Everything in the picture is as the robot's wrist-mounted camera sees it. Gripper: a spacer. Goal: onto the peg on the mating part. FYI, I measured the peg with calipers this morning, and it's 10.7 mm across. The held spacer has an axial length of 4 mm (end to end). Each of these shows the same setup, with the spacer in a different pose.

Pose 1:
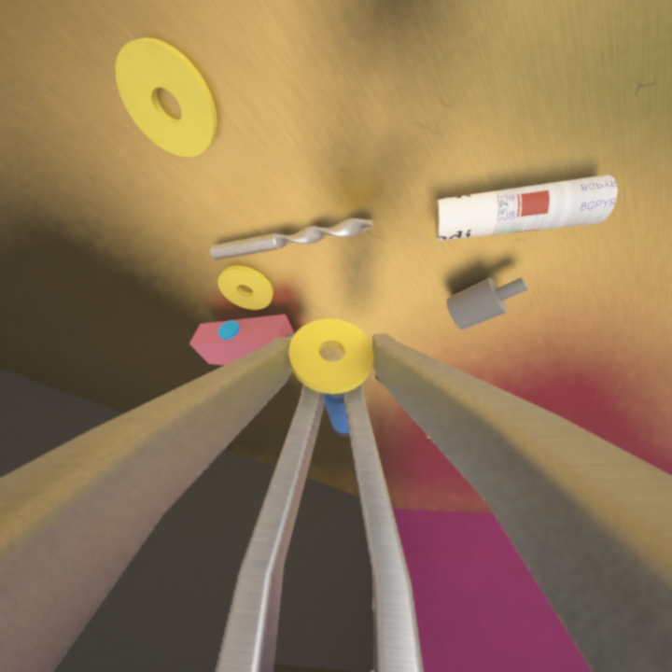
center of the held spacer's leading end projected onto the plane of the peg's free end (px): (332,360)

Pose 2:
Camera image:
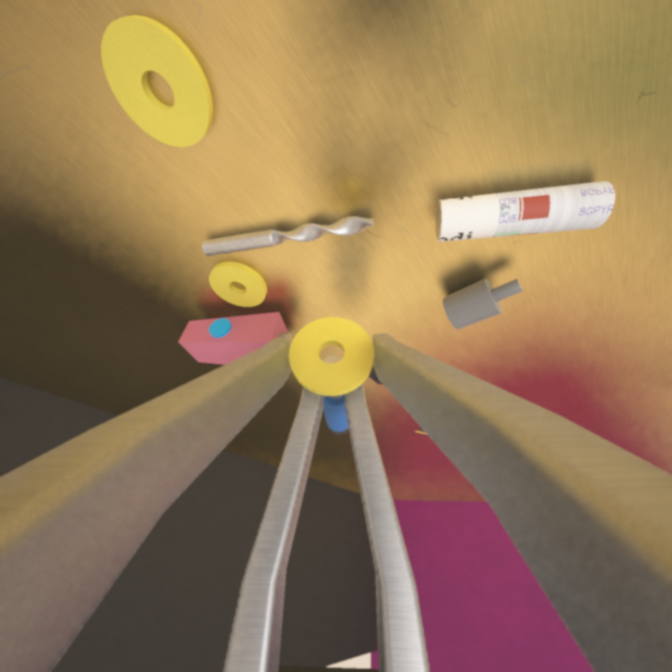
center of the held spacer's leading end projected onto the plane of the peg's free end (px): (332,358)

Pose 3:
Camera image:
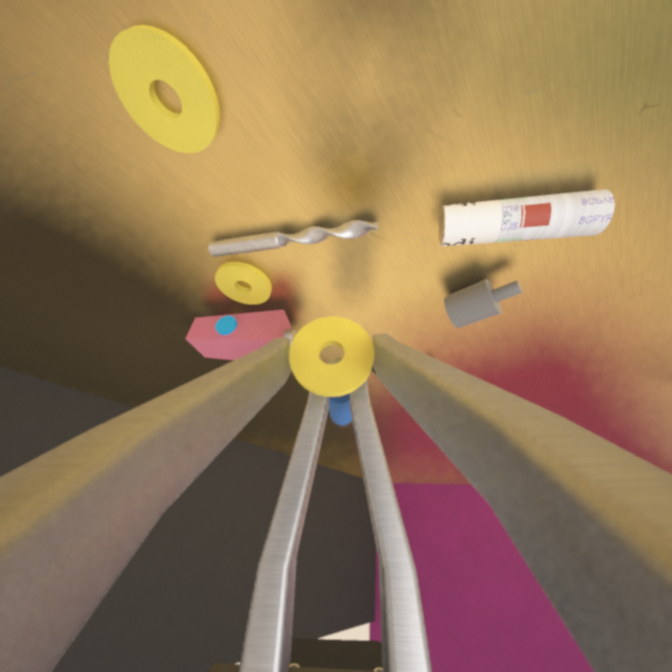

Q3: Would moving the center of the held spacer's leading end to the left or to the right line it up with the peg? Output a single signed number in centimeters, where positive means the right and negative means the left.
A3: 0.26
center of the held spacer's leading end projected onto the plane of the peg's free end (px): (332,363)

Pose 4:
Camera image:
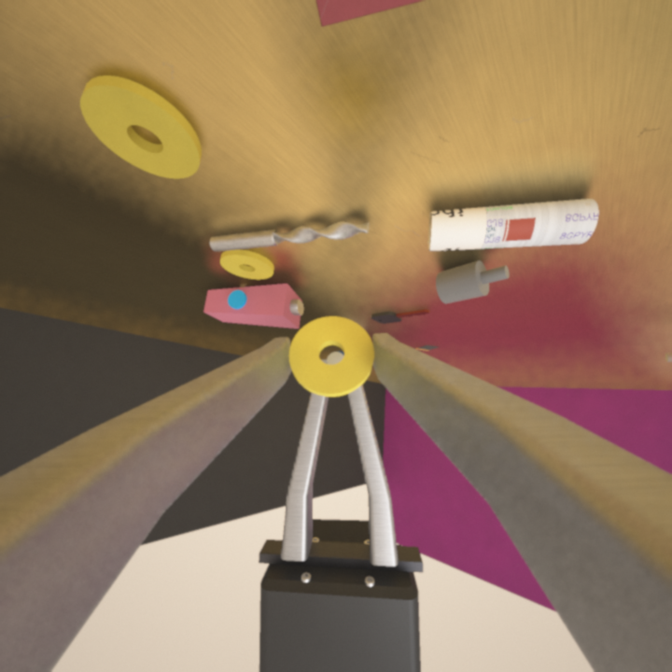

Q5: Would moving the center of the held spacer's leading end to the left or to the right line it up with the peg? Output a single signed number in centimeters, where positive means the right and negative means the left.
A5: -0.14
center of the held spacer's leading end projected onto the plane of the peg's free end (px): (338,361)
